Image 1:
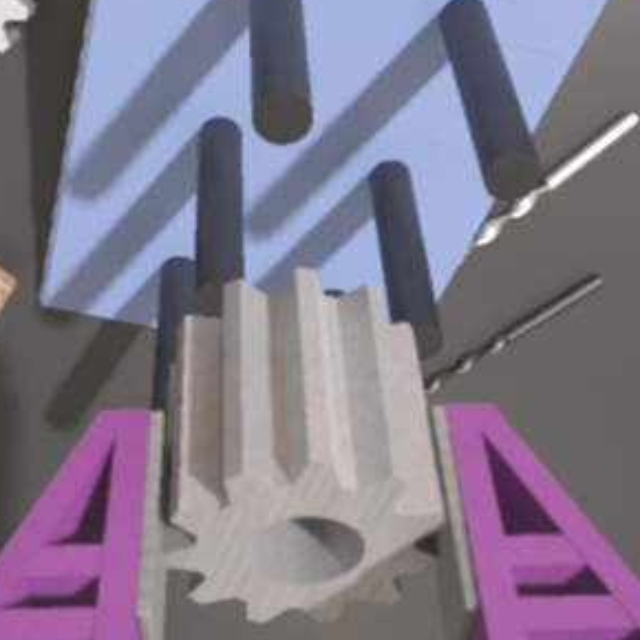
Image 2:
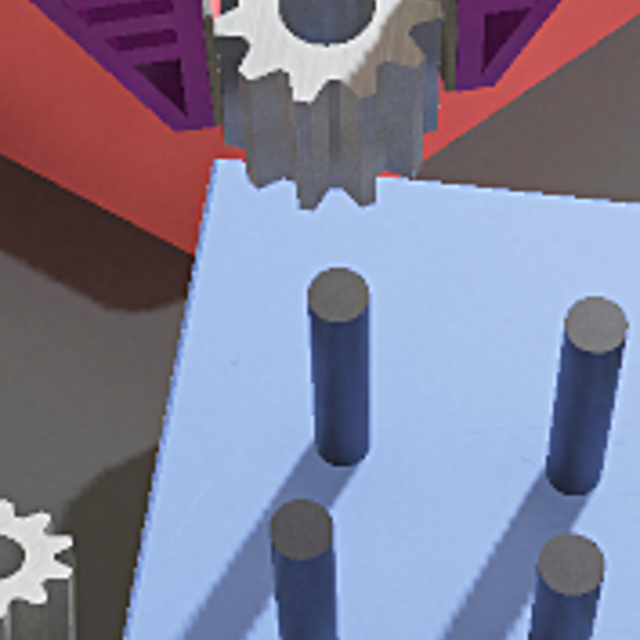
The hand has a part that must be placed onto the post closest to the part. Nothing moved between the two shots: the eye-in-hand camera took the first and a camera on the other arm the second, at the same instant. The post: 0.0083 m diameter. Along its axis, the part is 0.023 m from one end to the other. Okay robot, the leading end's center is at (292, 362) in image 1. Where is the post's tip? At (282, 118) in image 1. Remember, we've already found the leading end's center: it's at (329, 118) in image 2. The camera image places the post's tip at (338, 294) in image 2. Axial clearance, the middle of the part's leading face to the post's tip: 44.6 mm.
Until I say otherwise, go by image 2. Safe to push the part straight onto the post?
Yes. It's lined up and straight, so guide it straight on.
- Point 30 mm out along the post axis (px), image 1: (291, 266)
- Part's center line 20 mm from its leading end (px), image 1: (302, 520)
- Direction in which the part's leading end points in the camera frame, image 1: [-0.04, -0.75, 0.66]
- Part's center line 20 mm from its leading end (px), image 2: (327, 22)
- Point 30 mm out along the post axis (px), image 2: (334, 178)
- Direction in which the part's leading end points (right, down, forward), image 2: [0.07, 0.49, 0.87]
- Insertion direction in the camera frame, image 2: [0.07, 0.49, 0.87]
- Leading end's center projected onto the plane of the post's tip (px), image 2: (335, 298)
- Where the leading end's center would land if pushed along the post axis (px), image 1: (279, 122)
